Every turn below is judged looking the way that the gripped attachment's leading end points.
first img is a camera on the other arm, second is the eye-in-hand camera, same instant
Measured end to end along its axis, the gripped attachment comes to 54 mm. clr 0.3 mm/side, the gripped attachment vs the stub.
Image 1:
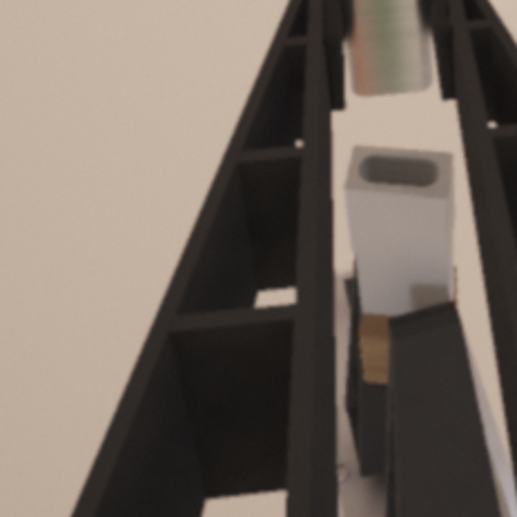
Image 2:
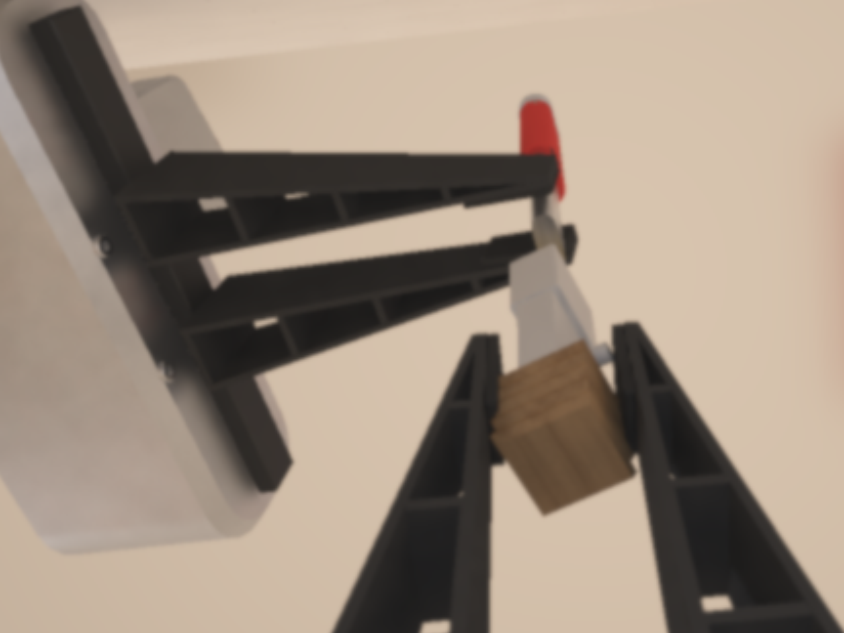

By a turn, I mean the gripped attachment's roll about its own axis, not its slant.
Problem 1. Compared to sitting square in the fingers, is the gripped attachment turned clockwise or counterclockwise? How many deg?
22.8 degrees counterclockwise
